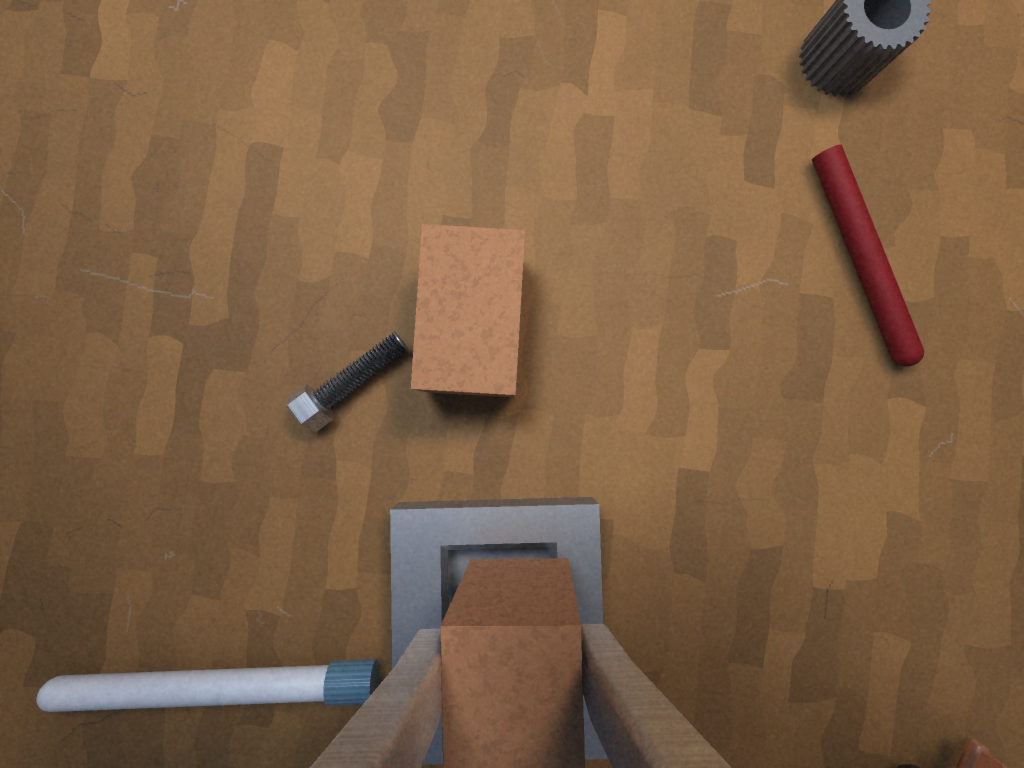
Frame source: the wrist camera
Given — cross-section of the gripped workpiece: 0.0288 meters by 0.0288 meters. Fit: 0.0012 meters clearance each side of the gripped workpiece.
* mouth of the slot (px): (500, 603)
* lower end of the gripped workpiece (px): (520, 608)
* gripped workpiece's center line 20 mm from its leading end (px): (517, 639)
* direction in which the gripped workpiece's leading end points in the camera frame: [0.05, 0.04, 1.00]
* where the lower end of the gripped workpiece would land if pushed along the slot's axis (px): (520, 603)
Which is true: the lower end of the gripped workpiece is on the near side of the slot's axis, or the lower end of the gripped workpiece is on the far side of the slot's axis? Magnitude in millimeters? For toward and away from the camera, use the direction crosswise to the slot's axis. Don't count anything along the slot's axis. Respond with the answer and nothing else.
far side, 0.2 mm
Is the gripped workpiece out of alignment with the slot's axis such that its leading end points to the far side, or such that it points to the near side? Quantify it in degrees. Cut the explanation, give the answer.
0°
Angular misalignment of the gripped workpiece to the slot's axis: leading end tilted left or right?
right
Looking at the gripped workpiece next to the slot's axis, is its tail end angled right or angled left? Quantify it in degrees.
left, 4°
